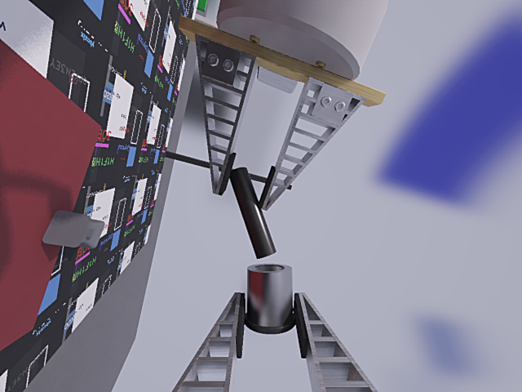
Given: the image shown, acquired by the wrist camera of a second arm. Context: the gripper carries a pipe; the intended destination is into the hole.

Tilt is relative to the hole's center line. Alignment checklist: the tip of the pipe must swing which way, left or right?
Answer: left
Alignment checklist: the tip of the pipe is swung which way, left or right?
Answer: right
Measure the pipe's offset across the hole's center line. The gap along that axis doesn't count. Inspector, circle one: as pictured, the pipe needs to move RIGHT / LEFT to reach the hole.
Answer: Right
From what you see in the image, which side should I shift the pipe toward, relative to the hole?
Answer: The right
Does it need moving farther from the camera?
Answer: No.
